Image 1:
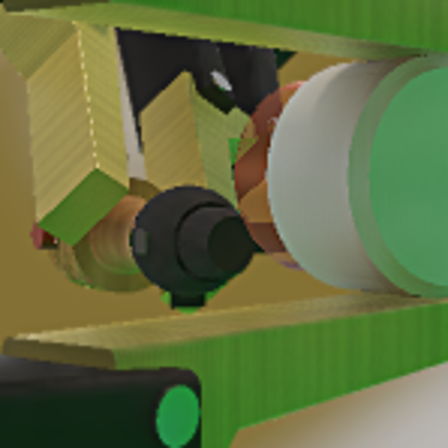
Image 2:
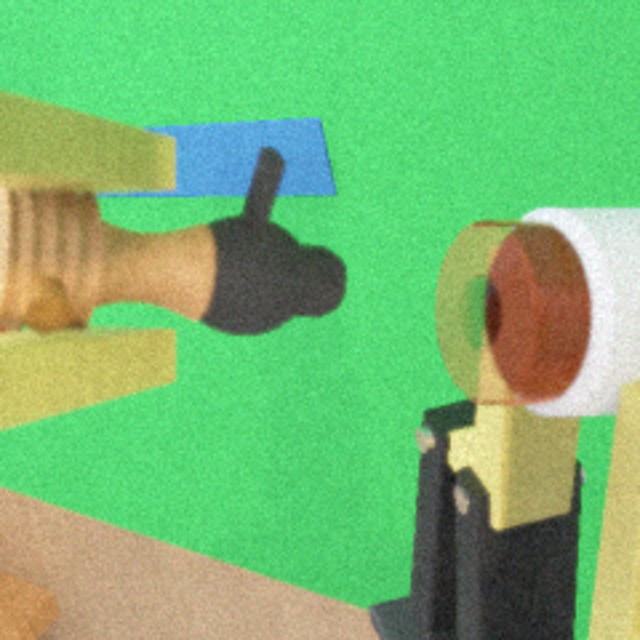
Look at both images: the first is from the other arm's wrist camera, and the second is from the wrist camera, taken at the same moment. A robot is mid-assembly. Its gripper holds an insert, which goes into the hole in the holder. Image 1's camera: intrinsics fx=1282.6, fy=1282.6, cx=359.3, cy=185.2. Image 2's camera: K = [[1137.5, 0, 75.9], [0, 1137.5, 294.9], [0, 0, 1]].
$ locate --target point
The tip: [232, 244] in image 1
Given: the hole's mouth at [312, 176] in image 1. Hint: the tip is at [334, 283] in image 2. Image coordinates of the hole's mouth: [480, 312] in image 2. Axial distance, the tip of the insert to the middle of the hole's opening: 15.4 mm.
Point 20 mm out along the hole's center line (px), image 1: [219, 175]
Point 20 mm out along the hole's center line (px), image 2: [325, 314]
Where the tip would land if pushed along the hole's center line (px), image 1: [305, 249]
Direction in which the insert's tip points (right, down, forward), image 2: [0.97, 0.07, 0.24]

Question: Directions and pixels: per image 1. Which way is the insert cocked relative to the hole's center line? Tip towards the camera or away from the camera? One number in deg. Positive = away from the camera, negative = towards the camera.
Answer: -5
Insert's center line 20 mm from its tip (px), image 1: [163, 238]

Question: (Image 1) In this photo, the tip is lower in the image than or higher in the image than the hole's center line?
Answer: Lower

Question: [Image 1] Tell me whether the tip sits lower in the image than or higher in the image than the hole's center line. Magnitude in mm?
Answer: 9 mm lower
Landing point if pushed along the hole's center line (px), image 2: [446, 282]
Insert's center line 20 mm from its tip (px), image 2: [183, 270]
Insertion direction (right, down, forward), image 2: [0.98, -0.01, 0.20]

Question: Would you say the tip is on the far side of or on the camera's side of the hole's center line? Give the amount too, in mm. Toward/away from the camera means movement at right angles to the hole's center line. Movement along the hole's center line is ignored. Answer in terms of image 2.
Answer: 8 mm to the far side

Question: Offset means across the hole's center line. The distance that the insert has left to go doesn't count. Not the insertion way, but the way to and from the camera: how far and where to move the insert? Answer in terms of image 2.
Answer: 8 mm closer to the camera
